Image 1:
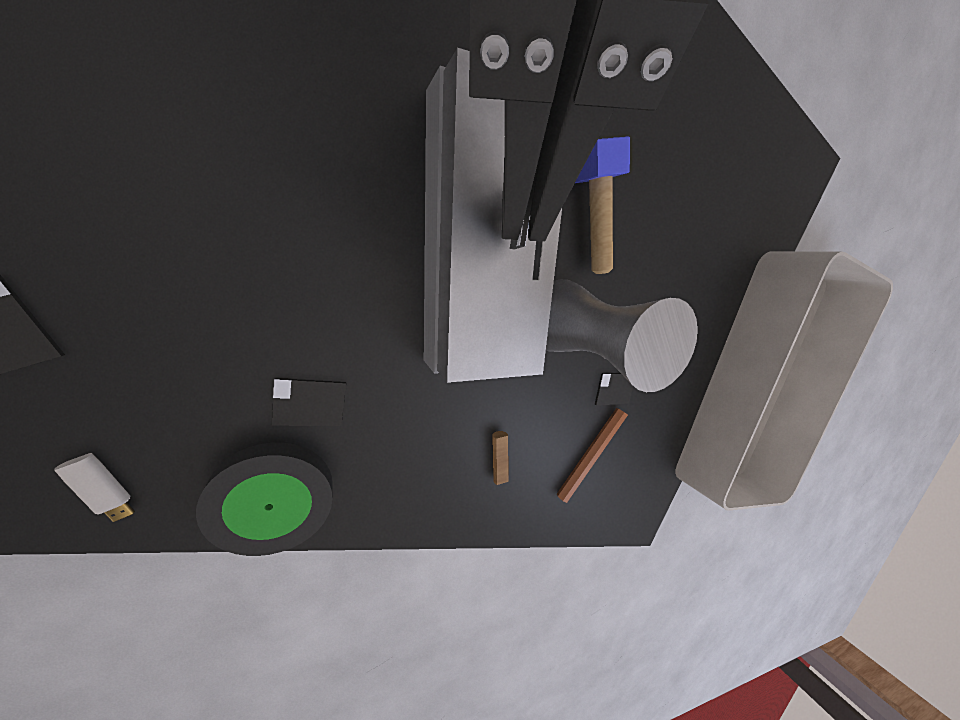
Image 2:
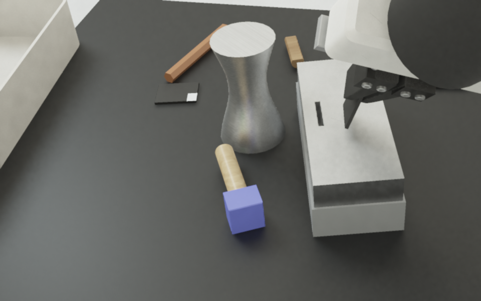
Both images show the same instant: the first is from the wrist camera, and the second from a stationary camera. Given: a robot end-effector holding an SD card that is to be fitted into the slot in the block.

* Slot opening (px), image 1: [538, 251]
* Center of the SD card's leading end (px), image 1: [516, 218]
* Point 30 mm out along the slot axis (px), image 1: [581, 251]
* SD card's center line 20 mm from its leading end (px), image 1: [523, 211]
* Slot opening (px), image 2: [319, 113]
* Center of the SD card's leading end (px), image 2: [345, 116]
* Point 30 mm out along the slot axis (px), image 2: [317, 73]
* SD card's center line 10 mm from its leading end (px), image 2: [351, 104]
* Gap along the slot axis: 4.7 mm
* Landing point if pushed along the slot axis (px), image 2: [345, 123]
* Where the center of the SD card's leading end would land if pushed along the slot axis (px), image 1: [511, 219]
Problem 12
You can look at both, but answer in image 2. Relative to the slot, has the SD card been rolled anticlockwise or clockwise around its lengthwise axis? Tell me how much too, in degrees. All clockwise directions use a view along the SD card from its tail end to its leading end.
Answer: 5 degrees clockwise
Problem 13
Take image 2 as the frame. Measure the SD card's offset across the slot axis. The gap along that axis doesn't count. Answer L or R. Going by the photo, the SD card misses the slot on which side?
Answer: R
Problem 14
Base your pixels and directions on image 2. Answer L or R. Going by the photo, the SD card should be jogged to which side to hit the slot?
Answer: L
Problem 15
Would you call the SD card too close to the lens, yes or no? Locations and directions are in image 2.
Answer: Yes
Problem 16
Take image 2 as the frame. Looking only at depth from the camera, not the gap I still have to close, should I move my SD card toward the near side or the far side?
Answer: Toward the far side.
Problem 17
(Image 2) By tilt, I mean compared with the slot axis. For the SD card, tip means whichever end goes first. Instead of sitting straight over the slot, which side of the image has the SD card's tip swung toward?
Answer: Left
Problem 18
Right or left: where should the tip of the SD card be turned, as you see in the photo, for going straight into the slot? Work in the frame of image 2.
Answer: right
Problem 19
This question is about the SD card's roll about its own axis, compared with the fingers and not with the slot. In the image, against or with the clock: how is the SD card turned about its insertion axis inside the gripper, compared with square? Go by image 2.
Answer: with the clock
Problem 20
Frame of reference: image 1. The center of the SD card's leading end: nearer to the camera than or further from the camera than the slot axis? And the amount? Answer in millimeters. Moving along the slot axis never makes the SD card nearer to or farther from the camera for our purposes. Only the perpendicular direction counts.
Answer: 13.0 mm nearer
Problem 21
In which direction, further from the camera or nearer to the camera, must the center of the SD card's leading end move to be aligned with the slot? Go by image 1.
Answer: Further
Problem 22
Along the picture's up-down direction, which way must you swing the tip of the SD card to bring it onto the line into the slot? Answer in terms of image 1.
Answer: Upward
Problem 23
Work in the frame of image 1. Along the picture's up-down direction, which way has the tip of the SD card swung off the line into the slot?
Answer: Downward
